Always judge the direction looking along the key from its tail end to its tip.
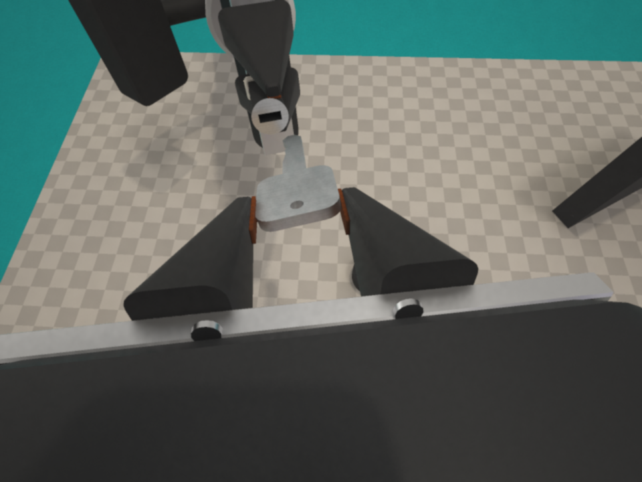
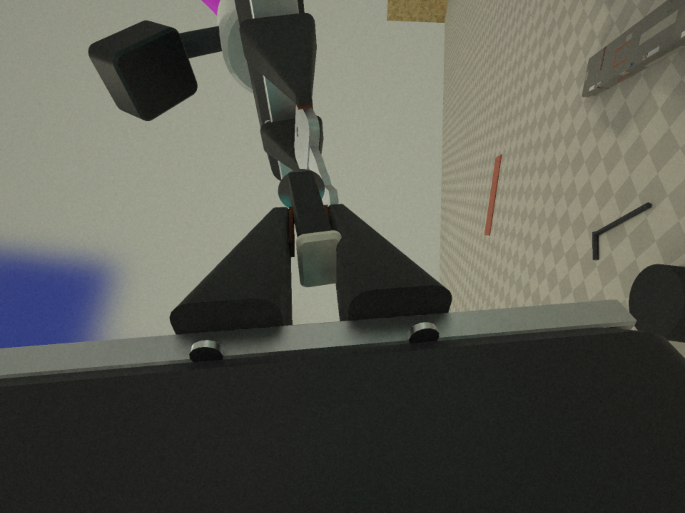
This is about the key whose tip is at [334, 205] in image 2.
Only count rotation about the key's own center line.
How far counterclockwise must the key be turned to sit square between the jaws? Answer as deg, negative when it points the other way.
-9
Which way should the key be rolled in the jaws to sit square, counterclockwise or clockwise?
Clockwise
